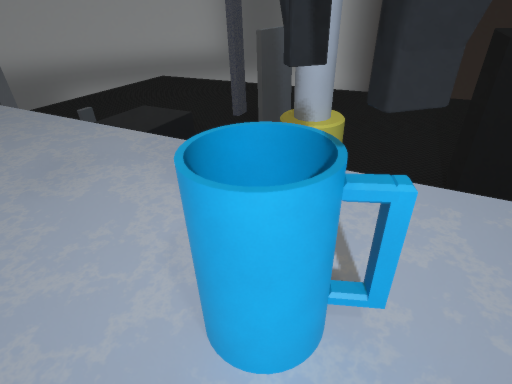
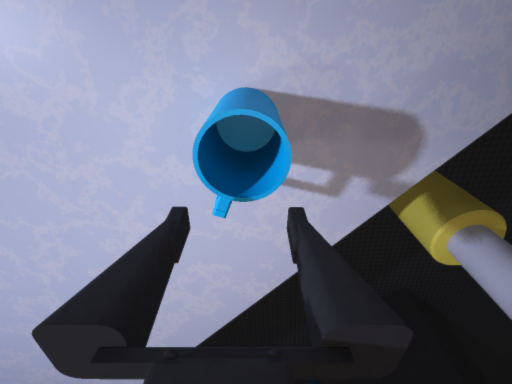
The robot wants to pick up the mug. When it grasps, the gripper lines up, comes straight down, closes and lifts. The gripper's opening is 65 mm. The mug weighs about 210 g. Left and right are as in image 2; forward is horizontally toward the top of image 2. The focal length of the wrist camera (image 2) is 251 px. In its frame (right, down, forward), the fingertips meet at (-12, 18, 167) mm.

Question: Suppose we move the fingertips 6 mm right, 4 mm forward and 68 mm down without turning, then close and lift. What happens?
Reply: It's held firmly, and lifts cleanly.

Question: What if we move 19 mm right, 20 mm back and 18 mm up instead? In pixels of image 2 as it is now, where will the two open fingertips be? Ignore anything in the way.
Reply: (216, 259) and (318, 260)

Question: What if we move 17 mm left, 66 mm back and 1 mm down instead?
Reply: (178, 285) and (260, 285)

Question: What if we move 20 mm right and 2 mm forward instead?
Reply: (218, 214) and (317, 215)

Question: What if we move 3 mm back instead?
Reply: (189, 221) and (287, 221)

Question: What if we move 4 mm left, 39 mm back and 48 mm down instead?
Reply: (202, 222) and (274, 222)

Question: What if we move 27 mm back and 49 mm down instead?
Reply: (205, 210) and (279, 211)

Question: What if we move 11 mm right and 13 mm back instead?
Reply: (207, 233) and (301, 233)

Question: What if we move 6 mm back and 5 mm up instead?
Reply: (188, 230) and (287, 230)
